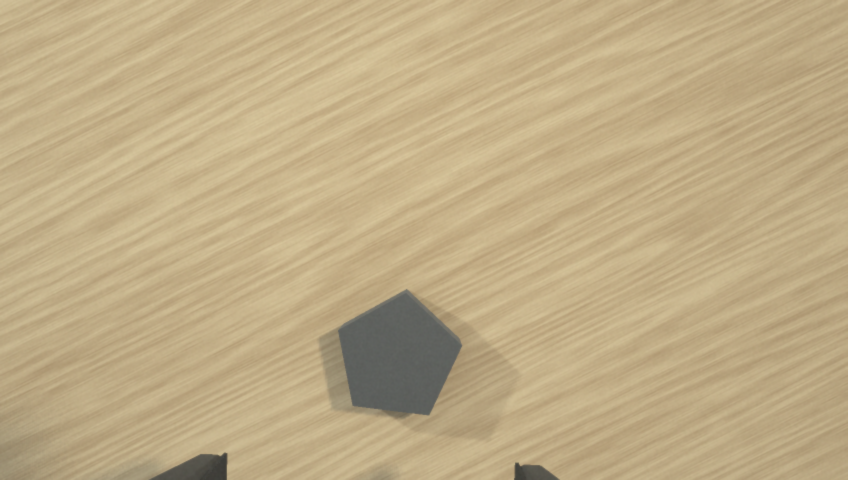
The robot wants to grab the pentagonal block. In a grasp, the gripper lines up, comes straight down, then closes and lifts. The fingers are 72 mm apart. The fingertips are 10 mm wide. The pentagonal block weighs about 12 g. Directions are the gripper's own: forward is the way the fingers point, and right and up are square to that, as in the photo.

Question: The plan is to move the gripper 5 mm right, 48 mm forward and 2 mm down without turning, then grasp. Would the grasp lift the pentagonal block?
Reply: No

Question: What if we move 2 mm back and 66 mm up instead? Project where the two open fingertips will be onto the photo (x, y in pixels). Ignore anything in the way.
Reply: [231, 209] and [526, 220]

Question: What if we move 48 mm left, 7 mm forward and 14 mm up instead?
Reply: [55, 400] and [330, 409]

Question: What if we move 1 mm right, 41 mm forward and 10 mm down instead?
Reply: [275, 444] and [493, 451]

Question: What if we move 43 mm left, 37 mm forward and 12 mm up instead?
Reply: [138, 376] and [362, 383]
